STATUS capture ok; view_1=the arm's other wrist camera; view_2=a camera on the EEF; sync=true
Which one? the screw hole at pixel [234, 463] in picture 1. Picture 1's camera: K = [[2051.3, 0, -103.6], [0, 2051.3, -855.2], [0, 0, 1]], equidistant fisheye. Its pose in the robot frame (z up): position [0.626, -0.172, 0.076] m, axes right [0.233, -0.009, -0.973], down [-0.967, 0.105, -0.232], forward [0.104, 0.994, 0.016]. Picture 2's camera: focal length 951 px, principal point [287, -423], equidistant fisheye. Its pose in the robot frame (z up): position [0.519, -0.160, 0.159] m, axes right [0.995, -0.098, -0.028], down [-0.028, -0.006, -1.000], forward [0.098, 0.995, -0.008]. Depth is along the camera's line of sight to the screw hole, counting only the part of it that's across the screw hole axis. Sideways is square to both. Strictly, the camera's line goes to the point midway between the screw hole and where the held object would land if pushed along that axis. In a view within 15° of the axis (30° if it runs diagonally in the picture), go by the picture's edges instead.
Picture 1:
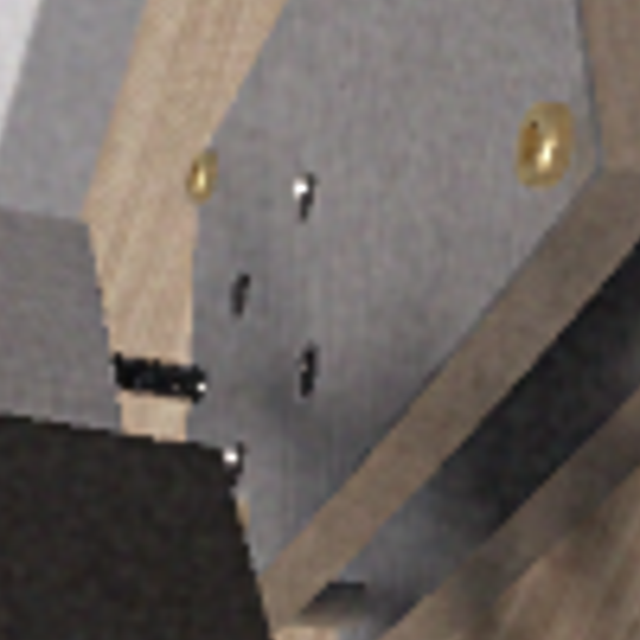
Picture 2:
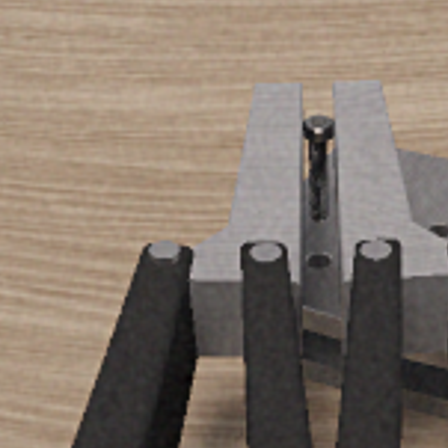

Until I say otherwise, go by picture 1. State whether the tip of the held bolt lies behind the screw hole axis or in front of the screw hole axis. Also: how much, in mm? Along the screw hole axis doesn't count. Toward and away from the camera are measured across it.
behind, 10.2 mm
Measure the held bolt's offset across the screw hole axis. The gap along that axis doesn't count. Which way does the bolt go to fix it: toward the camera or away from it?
Toward the camera, 10.2 mm.
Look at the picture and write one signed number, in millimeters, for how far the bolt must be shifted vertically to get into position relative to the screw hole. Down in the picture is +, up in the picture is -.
+7.0 mm
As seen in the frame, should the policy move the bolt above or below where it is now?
Below
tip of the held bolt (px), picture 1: [201, 386]
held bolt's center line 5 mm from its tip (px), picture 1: [150, 378]
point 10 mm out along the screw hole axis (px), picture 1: [126, 448]
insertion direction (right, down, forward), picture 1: [0.97, 0.23, -0.02]
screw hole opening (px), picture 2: [319, 259]
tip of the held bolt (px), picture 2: [318, 217]
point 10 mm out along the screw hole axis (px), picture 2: [318, 224]
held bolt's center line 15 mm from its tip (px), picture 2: [318, 163]
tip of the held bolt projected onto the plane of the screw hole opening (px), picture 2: [318, 223]
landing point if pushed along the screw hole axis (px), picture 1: [218, 388]
